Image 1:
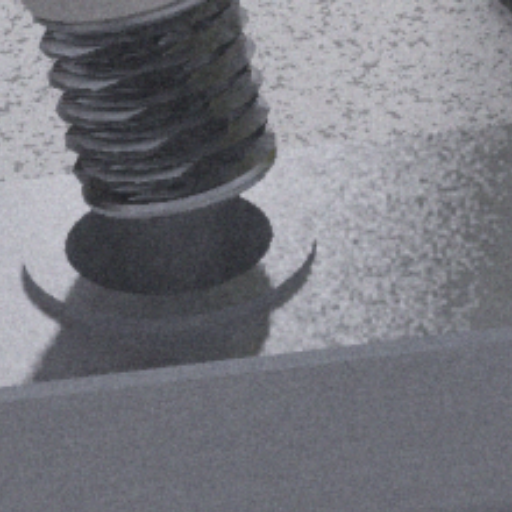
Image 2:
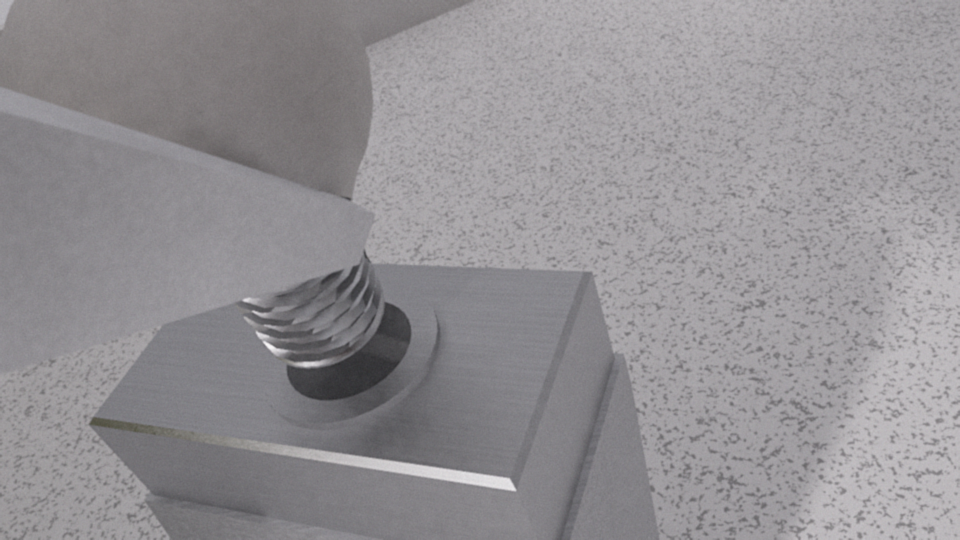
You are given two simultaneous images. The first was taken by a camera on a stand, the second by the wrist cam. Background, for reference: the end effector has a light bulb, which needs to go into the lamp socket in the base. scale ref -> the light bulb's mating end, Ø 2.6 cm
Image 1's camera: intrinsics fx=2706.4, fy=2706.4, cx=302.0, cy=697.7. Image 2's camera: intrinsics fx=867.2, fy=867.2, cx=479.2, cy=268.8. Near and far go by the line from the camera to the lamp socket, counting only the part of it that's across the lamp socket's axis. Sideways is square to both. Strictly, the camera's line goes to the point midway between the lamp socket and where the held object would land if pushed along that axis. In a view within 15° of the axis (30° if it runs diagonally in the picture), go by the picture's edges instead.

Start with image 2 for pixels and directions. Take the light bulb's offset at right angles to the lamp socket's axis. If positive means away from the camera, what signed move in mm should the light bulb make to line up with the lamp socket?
-2.0 mm
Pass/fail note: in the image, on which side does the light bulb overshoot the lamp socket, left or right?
Left
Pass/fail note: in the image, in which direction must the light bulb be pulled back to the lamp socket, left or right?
Right
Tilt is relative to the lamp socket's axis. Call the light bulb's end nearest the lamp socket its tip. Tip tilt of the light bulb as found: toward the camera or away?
As found, the tip is tilted 11° away from the camera.
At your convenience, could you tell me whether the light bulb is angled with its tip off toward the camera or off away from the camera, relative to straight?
Away
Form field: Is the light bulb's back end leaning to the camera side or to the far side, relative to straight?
The back end leans 11° to the camera side.
